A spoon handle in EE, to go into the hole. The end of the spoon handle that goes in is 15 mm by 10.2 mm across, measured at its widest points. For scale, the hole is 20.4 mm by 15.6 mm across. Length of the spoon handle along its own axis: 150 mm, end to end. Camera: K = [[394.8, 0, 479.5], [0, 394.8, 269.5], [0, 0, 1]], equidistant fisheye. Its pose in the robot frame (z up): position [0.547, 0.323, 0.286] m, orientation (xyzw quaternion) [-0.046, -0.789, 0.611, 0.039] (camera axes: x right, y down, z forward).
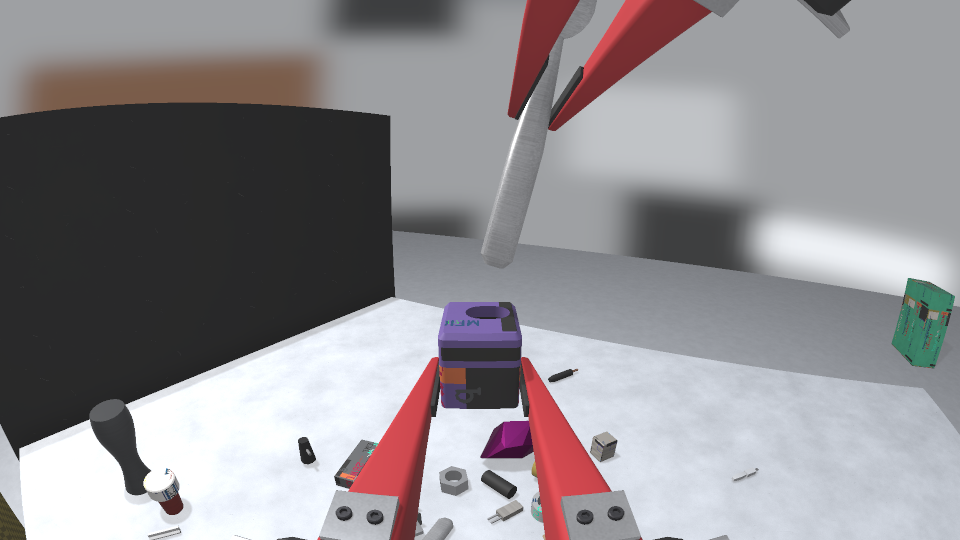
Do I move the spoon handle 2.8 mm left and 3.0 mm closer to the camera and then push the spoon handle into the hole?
Not yet. Swing the spoon handle's back end 15° left and 3° closer to the camera, pivoting on its leading end. Turn it 15° counterclockwise, as seen from its back end. Then make that move, and guide it straight in.
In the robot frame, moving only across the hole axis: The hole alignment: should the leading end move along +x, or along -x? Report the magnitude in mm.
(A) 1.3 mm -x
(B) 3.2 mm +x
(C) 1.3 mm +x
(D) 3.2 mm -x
B
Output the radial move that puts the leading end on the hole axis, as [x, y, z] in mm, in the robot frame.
[3.2, 2.5, -0.1]
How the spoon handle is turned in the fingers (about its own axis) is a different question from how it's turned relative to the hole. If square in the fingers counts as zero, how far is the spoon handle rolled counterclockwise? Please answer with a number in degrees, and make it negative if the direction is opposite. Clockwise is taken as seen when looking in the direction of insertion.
-20
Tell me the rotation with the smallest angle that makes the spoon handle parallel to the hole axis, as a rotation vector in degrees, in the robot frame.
[-1, 15, 0]
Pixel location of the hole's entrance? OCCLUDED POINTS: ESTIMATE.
(487, 312)
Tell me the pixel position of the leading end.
(494, 265)
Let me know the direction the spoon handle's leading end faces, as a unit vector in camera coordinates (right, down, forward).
[-0.26, 0.94, 0.22]
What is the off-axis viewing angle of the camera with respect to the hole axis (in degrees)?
68
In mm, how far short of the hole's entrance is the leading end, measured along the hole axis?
21.5 mm
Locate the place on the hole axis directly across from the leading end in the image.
(488, 267)
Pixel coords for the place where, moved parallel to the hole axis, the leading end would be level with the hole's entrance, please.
(493, 309)
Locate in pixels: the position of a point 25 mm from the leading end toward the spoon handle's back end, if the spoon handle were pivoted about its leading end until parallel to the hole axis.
(494, 210)
